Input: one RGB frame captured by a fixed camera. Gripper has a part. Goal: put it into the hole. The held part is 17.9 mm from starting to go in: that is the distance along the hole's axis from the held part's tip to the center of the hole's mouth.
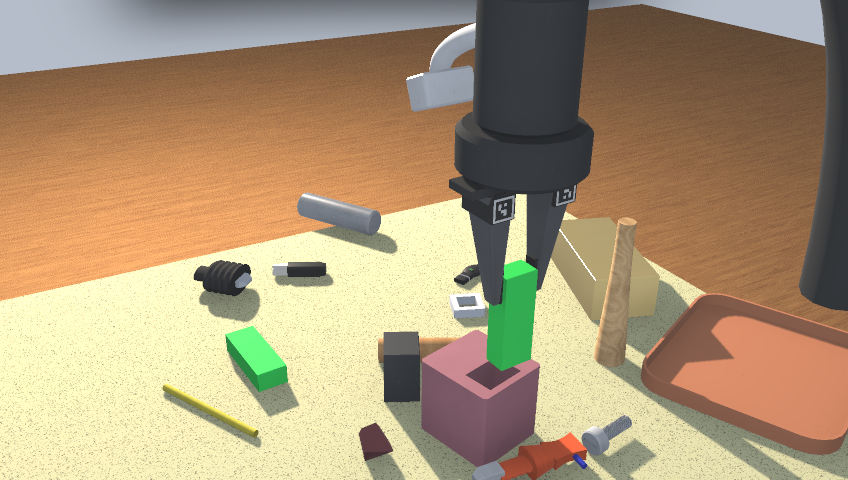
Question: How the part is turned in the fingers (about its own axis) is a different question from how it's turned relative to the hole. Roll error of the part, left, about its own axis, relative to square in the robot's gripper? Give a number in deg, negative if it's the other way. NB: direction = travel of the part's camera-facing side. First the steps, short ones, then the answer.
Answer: Across its tip, its midline runs from (493, 365) to (522, 353)
Square in the fingers, that would run from (493, 365) to (522, 353)
So it's rolled about 0°
So: 0
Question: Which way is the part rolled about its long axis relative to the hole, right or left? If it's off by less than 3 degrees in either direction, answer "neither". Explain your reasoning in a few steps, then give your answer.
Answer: Across its tip, its midline runs from (493, 365) to (522, 353)
Matched to the hole, that would run from (496, 367) to (520, 352)
So it's rolled about 11° left
So: left
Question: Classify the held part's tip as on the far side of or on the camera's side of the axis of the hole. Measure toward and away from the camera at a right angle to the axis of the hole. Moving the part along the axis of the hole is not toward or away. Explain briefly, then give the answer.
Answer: Tip at (508, 359), hole at (493, 372)
Gap along the axis ≈ 17.9 mm
Pushed straight in, it lands at (507, 380)
Its miss has a component of 6.9 px towards the camera
Scale that way ≈ 0.86 px/mm
Offset = 6.9 / 0.86 = 8.0 mm
So: camera's side
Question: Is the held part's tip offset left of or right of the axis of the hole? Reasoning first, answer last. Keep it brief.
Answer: Tip at (508, 359), hole at (493, 372)
Gap along the axis ≈ 17.9 mm
Pushed straight in, it lands at (507, 380)
Its miss has a component of 14.3 px right
Scale that way ≈ 1.44 px/mm
Offset = 14.3 / 1.44 = 9.9 mm
So: right
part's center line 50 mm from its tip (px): (512, 296)
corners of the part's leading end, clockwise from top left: (486, 359), (515, 347), (530, 359), (501, 371)
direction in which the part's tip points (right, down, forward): [-0.01, 0.89, 0.45]
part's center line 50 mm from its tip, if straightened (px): (512, 296)
